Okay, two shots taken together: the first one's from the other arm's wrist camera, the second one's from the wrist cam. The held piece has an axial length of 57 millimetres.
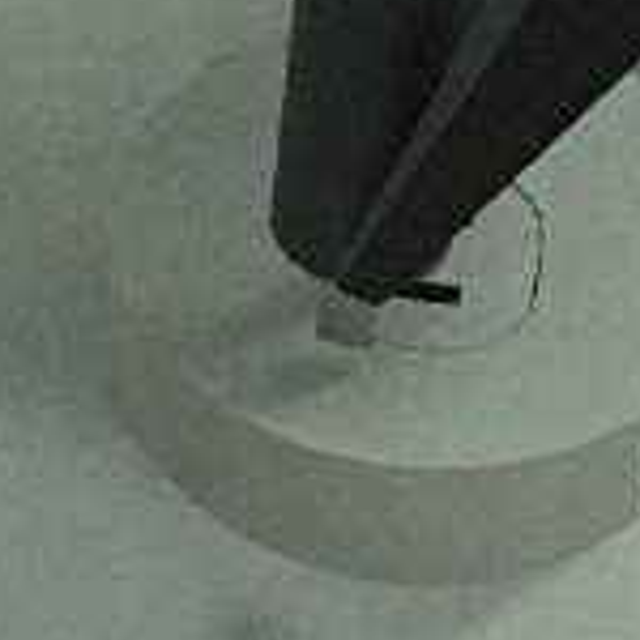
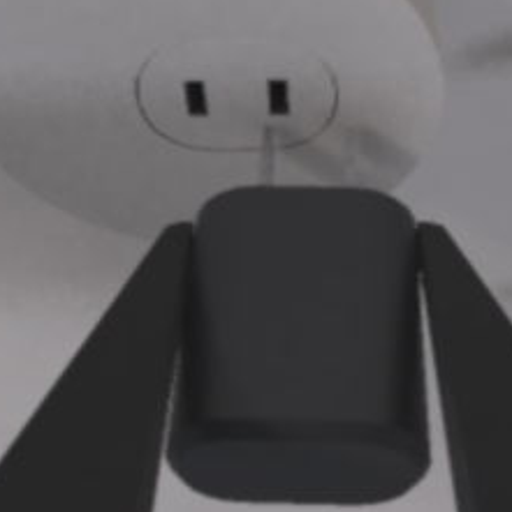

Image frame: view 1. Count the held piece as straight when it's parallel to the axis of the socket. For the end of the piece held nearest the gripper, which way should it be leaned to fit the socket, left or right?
left
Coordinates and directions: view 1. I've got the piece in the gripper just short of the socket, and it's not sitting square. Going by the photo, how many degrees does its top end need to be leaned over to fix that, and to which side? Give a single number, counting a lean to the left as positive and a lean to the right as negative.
4°
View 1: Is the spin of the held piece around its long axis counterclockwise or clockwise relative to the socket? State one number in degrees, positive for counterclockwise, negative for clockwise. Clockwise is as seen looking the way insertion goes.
-1
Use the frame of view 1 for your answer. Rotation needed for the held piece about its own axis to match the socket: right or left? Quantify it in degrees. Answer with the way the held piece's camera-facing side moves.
1° right
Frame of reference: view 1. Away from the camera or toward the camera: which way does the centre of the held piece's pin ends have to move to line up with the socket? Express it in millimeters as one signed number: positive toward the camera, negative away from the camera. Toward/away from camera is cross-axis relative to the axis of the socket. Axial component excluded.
-10
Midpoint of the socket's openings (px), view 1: (433, 251)
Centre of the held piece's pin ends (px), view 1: (353, 301)
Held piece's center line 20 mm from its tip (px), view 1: (373, 174)
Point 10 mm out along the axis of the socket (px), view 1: (438, 191)
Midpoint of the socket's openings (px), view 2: (237, 98)
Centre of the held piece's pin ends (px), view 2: (309, 138)
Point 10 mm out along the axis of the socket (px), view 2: (234, 147)
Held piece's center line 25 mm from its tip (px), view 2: (304, 262)
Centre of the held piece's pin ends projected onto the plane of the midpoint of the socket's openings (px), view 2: (309, 130)
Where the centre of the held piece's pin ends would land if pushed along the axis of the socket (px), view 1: (352, 311)
